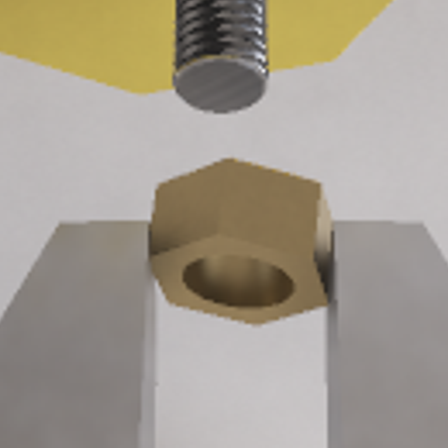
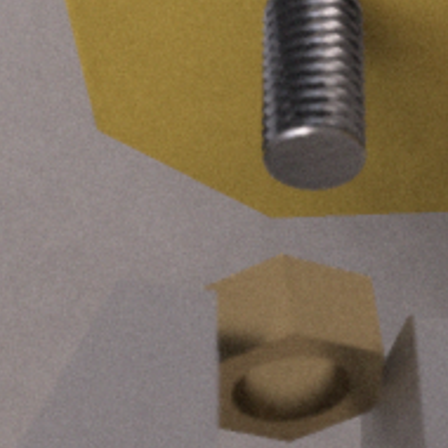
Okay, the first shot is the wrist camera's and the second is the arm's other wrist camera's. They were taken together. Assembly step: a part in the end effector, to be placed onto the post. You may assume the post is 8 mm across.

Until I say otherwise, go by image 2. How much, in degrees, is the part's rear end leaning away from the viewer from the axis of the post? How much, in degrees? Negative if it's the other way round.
-1

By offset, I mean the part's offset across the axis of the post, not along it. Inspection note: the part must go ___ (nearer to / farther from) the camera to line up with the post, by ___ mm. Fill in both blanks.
Nearer to, 1.0 mm

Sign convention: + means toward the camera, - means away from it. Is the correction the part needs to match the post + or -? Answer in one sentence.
The correction is +.

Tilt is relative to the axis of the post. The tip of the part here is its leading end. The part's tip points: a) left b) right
a
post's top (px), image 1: (220, 87)
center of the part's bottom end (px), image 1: (248, 205)
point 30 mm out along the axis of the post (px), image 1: (218, 417)
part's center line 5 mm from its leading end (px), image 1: (240, 261)
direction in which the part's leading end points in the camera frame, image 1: [0.11, -0.90, 0.42]
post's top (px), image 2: (314, 162)
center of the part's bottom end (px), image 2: (280, 310)
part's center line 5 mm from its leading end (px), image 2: (288, 368)
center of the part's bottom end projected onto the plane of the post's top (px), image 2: (280, 170)
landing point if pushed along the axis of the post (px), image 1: (247, 76)

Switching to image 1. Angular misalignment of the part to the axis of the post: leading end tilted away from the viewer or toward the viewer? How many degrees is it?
3° toward
